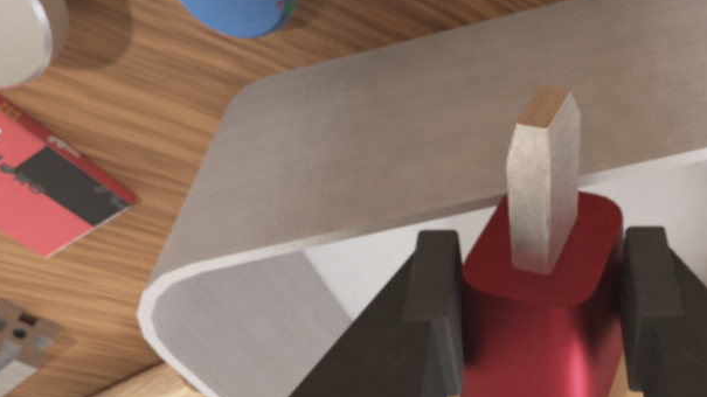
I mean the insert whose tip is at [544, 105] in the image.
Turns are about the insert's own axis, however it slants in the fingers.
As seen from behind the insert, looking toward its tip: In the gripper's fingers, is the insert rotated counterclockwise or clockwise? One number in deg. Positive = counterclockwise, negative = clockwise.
19.2
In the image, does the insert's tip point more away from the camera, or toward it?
toward
